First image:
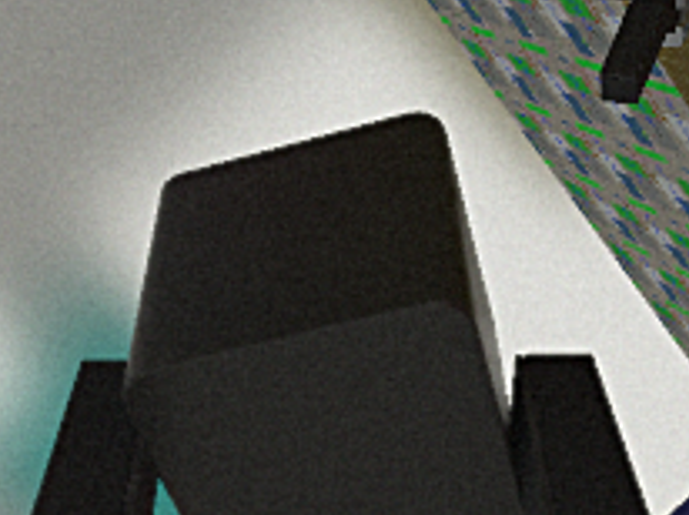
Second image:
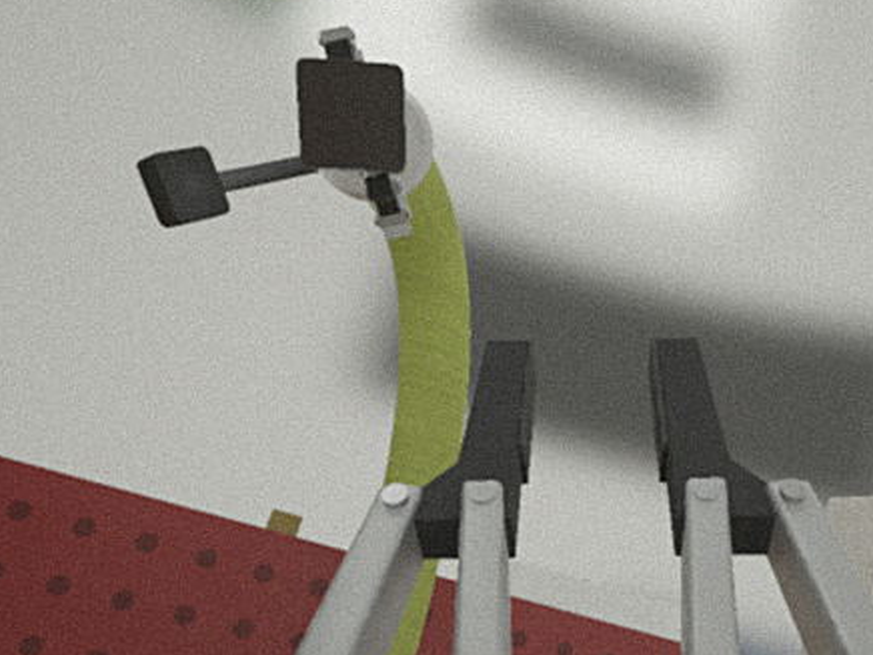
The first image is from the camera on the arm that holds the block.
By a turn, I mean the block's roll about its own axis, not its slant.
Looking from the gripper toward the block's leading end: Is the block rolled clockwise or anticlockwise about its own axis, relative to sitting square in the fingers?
Anticlockwise

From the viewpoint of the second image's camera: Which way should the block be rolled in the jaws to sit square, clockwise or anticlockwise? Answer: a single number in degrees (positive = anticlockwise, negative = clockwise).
+15.3

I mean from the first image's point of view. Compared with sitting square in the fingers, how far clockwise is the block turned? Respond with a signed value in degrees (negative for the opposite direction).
-15.3

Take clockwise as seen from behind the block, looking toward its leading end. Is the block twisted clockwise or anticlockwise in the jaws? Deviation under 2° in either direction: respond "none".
Anticlockwise
